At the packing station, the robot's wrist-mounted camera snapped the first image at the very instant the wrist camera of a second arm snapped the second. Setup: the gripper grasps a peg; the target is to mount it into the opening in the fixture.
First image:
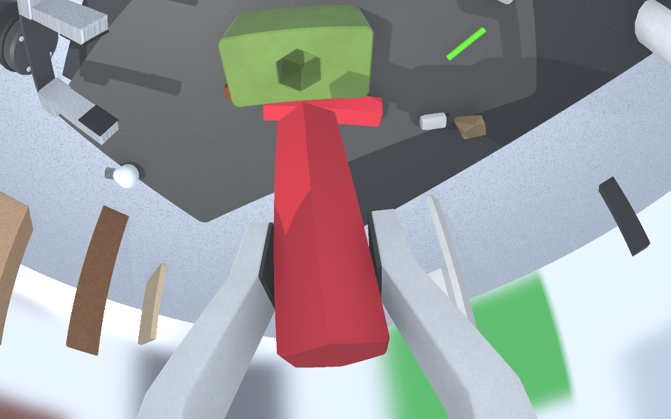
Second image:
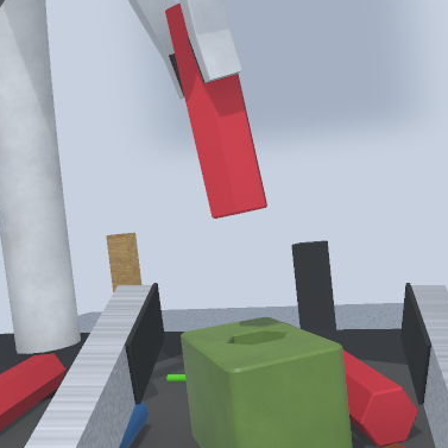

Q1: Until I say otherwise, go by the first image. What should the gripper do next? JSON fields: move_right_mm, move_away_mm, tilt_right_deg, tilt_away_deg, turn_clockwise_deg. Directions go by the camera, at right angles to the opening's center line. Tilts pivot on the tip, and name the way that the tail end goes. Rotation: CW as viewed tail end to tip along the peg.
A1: {"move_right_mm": -6.2, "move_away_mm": 0.2, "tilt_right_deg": -2, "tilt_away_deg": 6, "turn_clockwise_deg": 6}
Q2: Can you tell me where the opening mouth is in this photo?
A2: (299, 71)
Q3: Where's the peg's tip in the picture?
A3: (308, 129)
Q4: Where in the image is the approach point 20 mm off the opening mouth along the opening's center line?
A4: (298, 83)
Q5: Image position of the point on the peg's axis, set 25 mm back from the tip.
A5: (311, 155)
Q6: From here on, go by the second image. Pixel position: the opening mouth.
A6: (257, 336)
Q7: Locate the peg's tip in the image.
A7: (240, 213)
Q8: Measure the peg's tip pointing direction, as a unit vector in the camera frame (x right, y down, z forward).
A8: [0.21, 0.98, 0.06]
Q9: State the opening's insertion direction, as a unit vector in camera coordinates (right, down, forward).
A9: [0.10, 0.99, 0.06]
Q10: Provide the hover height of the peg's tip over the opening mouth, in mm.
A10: 75.0
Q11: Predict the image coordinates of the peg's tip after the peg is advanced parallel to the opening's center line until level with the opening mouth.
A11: (254, 334)
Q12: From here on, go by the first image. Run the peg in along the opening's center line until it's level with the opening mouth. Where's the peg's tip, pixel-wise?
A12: (307, 71)
